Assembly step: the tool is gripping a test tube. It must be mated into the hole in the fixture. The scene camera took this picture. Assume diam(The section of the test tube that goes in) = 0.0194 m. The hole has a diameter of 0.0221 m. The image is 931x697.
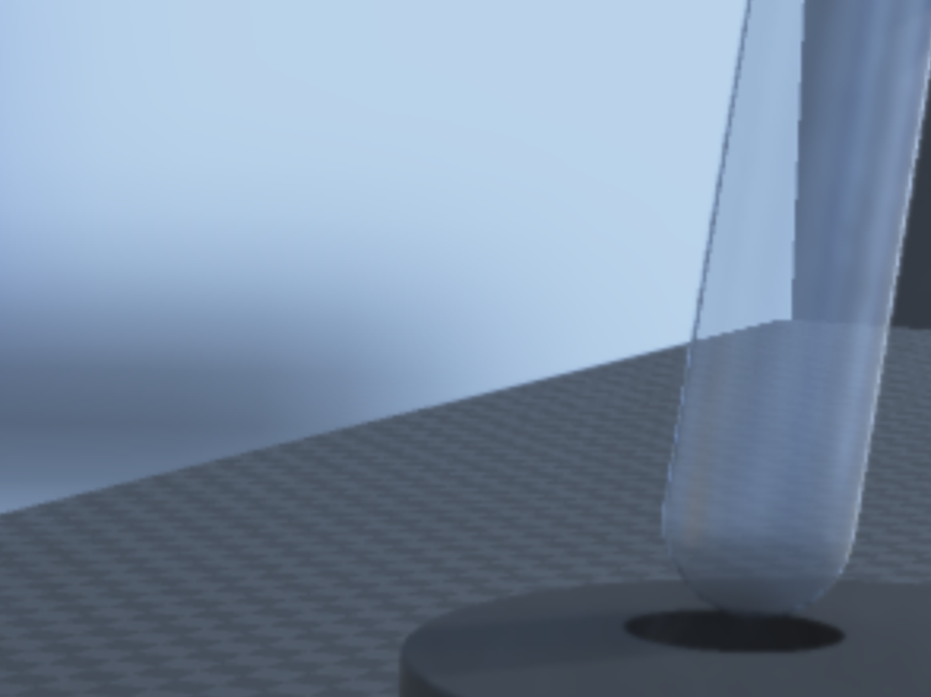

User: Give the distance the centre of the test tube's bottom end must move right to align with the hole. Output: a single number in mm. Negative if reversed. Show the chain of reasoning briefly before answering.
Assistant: Tip at (743, 615), hole at (733, 630)
Gap along the axis ≈ 0.9 mm
Pushed straight in, it lands at (743, 623)
Its miss has a component of 9.7 px right
Scale that way ≈ 10.07 px/mm
Offset = 9.7 / 10.07 = 1.0 mm
Final answer: -1.0

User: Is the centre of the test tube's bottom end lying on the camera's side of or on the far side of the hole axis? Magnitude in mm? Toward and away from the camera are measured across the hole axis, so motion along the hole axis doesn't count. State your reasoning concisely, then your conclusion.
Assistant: Tip at (743, 615), hole at (733, 630)
Gap along the axis ≈ 0.9 mm
Pushed straight in, it lands at (743, 623)
Its miss has a component of 7.3 px away from the camera
Scale that way ≈ 1.91 px/mm
Offset = 7.3 / 1.91 = 3.8 mm
Final answer: Far side, 3.8 mm

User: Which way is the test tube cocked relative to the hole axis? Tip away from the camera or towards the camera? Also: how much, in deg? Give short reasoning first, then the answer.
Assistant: If it were straight, the test tube would be seen about 79° from end-on
It's seen about 84° from end-on
Its rear end leans 84 - 79 = 5° away from the camera, so its tip points towards the camera
Final answer: Towards, 5 degrees

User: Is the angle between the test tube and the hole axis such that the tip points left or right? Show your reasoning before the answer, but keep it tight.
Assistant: Tip at (743, 615)
50 mm back along its center line: (824, 121)
If it were straight, that would be at (763, 115)
The difference has a component of 60.9 px right
At about 10.02 px/mm, that's 60.9 / 10.02 = 6.1 mm
Its rear end leans asin(6.1 / 50) = 7° that way, so its tip points left
Final answer: Left

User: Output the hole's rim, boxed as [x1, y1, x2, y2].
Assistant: [622, 609, 844, 653]

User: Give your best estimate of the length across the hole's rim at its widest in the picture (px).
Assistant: 222 px

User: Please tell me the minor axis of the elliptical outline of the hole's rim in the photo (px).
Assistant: 42 px

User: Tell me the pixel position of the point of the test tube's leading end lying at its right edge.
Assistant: (762, 618)

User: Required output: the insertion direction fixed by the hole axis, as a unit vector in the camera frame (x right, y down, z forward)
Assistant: [-0.04, 1.00, 0.04]

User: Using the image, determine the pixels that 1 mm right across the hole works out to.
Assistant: 10.1
